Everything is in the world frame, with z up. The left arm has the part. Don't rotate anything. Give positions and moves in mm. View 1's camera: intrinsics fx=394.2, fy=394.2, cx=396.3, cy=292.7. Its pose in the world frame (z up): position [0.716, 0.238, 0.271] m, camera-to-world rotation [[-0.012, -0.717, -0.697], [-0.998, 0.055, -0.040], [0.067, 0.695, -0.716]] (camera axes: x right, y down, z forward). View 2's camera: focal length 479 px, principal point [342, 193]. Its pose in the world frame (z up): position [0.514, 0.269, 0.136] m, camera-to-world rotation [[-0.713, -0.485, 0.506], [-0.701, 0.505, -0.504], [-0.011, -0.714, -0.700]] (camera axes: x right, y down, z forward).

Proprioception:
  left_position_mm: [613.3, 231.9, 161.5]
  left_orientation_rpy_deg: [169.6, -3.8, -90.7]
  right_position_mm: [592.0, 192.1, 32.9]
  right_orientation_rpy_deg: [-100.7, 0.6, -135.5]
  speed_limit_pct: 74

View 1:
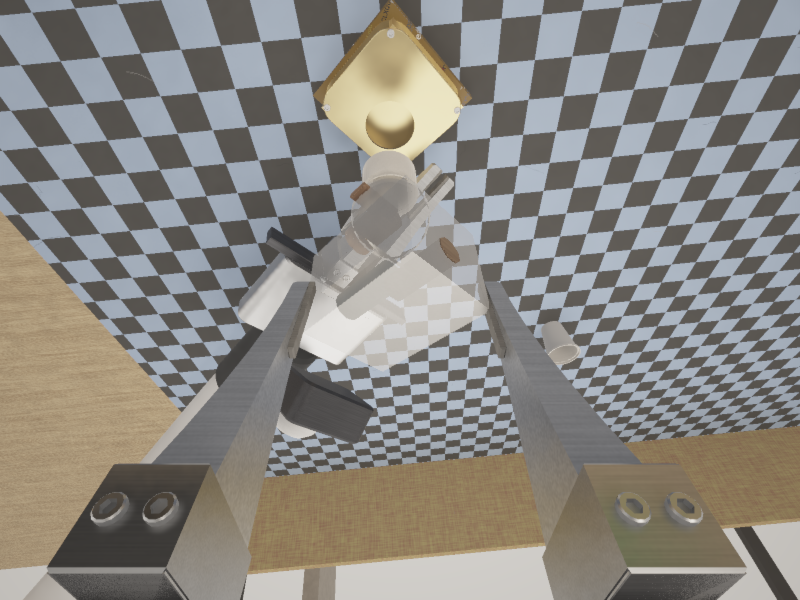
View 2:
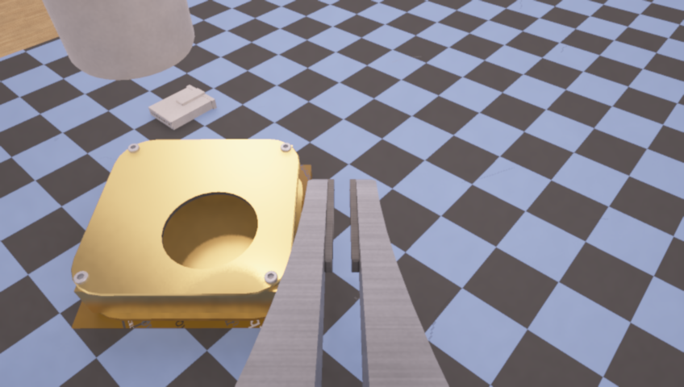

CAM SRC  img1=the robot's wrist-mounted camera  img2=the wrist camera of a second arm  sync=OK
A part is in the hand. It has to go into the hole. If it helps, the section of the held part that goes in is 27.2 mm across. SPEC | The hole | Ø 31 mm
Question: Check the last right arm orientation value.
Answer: [-100.7, 0.6, -135.5]
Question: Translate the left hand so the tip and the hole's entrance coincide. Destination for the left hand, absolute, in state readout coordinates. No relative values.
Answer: [612.2, 227.8, 96.9]
